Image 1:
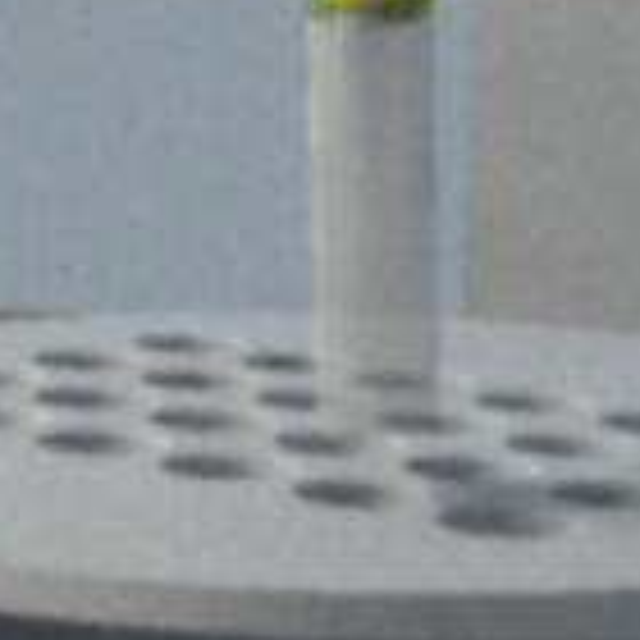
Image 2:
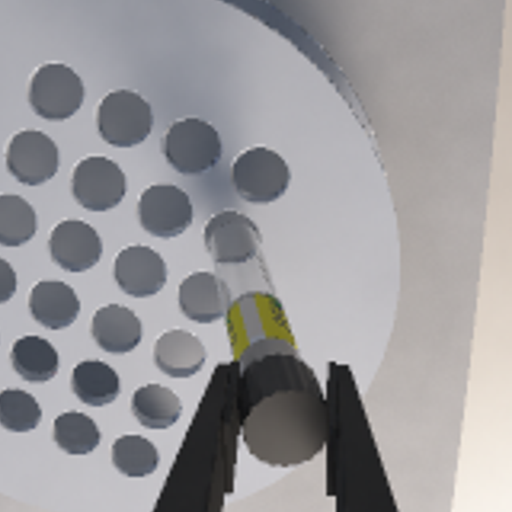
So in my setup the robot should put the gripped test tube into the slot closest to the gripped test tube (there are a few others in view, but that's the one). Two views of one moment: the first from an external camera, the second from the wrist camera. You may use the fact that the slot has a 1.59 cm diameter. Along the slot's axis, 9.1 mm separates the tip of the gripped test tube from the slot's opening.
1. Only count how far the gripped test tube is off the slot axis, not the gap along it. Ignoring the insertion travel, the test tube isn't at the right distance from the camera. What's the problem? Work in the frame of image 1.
It's too close to the camera.
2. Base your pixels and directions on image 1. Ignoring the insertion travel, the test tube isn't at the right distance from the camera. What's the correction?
Move it farther from the camera.
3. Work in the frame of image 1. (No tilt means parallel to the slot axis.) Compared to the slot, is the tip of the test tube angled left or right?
Right.
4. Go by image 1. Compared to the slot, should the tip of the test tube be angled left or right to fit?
Left.
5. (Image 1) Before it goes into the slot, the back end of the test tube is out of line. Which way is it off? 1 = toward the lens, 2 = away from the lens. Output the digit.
1
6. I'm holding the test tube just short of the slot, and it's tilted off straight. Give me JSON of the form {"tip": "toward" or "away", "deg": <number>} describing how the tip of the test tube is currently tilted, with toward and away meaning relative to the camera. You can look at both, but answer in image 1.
{"tip": "away", "deg": 9.7}
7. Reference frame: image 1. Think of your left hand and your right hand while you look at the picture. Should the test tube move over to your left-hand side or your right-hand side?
It should move over to the left-hand side.
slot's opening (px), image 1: (365, 492)
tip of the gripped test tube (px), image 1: (378, 418)
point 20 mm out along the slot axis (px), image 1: (371, 322)
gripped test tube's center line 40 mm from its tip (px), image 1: (372, 84)
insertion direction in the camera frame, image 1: [-0.03, 1.00, 0.01]
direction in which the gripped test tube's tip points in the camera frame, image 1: [0.01, 0.98, 0.18]
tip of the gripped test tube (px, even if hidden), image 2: (233, 243)
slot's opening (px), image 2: (230, 237)
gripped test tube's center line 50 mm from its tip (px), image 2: (255, 321)
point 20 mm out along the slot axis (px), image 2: (225, 263)
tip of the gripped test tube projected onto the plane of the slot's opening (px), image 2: (235, 232)
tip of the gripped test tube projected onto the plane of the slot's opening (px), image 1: (375, 496)
